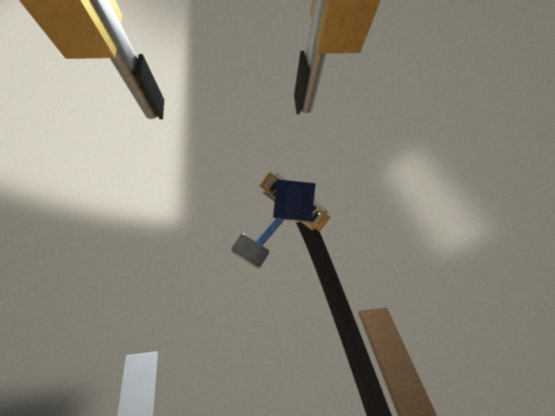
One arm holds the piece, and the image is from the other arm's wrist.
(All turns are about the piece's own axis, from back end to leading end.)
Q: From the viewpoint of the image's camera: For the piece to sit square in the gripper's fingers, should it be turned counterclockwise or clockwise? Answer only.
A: clockwise
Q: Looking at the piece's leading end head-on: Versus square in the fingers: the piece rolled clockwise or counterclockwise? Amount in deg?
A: counterclockwise, 31°
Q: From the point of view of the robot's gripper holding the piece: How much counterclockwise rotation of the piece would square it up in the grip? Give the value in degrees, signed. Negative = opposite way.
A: 31
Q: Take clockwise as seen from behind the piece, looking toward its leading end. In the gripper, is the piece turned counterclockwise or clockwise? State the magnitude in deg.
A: clockwise, 31°
